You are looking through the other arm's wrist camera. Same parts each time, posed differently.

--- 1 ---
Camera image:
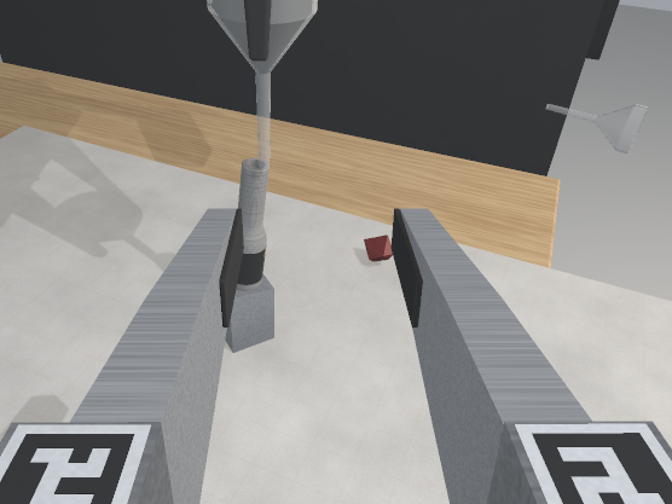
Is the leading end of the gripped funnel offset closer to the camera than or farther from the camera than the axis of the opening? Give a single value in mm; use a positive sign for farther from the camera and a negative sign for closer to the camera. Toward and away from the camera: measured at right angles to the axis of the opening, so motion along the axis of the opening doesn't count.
-8.7

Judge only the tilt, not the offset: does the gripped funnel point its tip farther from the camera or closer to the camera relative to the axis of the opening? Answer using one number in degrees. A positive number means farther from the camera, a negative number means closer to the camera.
3

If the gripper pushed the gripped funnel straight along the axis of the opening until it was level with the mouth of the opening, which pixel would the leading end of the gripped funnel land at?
[263, 173]

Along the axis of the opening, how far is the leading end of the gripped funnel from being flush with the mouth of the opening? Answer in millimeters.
4.2 mm

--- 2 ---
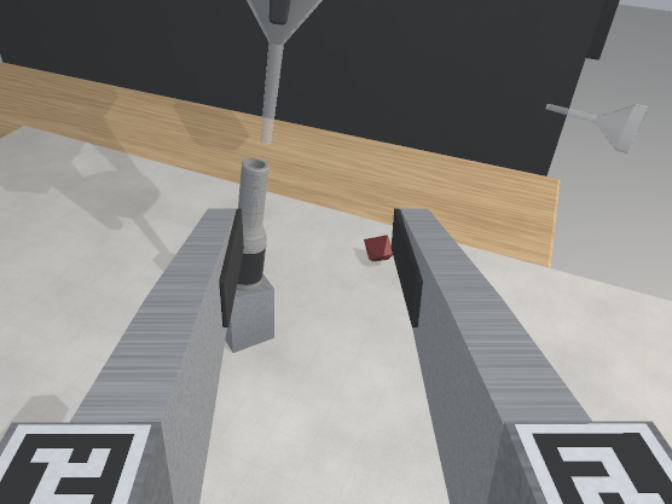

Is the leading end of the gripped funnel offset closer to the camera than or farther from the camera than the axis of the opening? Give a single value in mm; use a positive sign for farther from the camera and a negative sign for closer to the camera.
-0.3

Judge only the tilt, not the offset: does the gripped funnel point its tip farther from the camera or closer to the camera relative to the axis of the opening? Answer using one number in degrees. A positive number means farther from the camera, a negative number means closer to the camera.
-6

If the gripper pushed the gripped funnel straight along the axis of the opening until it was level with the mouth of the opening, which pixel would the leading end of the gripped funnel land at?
[263, 165]

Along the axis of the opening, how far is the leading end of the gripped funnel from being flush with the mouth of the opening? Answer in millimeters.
11.4 mm

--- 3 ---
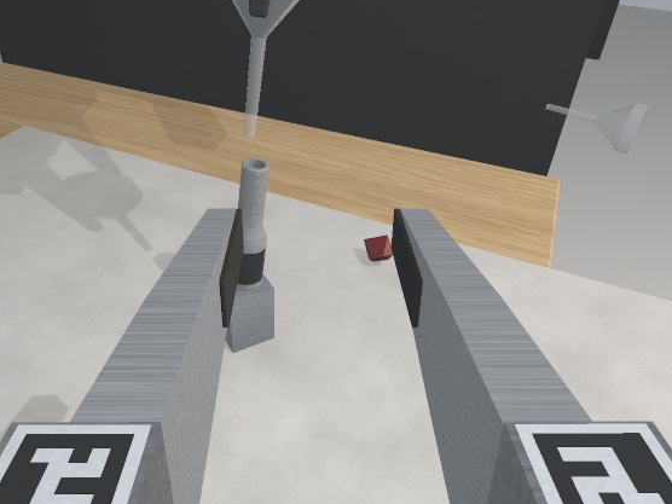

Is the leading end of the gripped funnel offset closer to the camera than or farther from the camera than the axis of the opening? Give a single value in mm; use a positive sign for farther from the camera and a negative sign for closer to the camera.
0.2

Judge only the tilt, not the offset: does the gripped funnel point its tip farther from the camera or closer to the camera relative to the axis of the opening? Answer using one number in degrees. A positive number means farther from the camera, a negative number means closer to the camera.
-2

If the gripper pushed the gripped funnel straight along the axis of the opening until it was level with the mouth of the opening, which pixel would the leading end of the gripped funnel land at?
[246, 162]

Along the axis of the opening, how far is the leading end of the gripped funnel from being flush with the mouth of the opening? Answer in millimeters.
13.8 mm

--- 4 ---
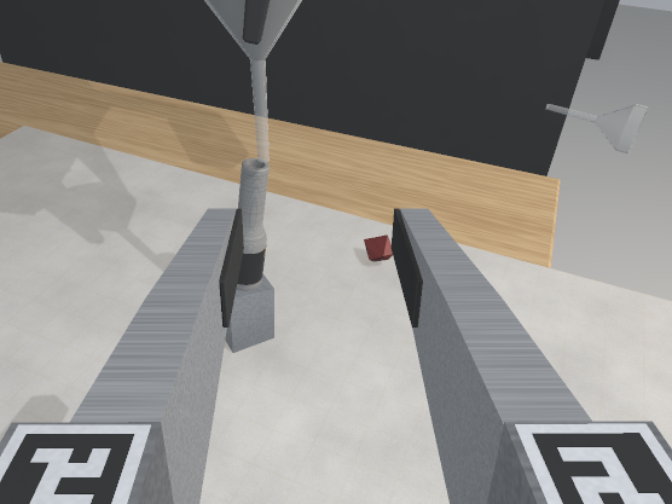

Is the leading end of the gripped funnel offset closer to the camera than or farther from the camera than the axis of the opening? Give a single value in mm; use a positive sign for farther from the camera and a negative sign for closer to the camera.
-11.0

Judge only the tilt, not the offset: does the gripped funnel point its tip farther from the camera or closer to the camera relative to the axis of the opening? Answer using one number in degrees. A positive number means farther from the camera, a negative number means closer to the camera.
-6

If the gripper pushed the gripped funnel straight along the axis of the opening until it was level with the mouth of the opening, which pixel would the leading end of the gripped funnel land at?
[261, 176]

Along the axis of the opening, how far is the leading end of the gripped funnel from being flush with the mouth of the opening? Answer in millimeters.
7.7 mm

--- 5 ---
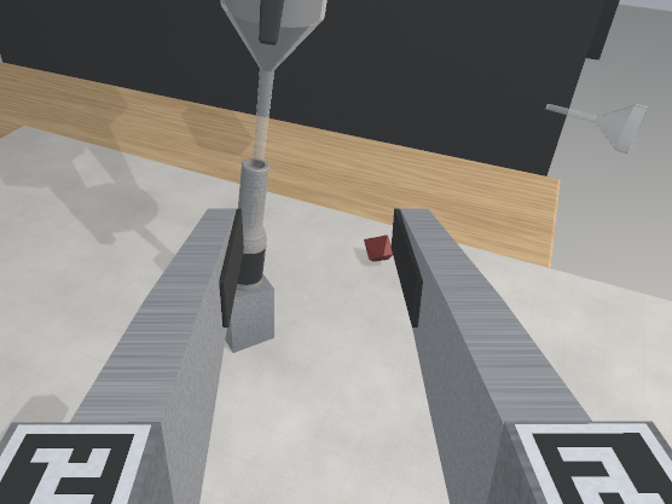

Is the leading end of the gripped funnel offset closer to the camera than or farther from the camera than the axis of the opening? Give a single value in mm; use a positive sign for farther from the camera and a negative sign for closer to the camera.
4.0

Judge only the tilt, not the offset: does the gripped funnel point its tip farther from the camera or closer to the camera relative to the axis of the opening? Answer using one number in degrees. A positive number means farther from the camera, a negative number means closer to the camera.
4

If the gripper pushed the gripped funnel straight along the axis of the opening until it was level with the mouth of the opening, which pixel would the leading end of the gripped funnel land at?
[258, 160]

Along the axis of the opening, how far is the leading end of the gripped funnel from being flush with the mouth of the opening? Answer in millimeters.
1.4 mm

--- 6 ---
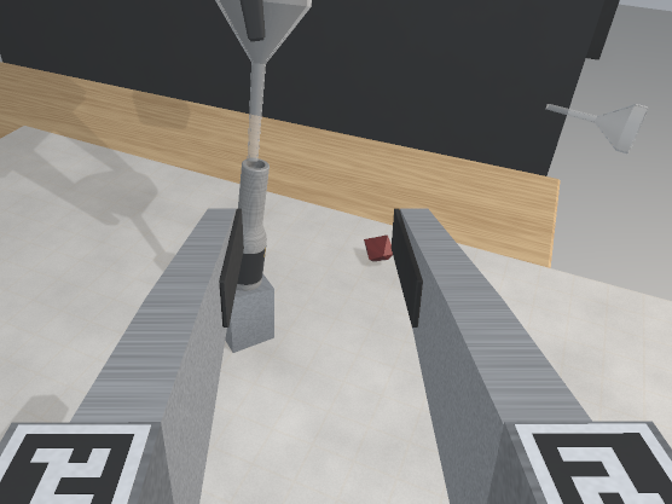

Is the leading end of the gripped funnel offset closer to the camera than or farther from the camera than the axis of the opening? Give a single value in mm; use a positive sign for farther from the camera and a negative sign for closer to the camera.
2.1

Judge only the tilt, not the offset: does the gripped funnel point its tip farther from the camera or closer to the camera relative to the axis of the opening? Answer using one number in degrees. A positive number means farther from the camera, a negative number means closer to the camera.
-13

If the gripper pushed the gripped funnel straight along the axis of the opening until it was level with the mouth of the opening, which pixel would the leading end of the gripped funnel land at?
[252, 161]

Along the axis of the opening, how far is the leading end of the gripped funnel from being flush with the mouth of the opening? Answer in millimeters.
0.7 mm
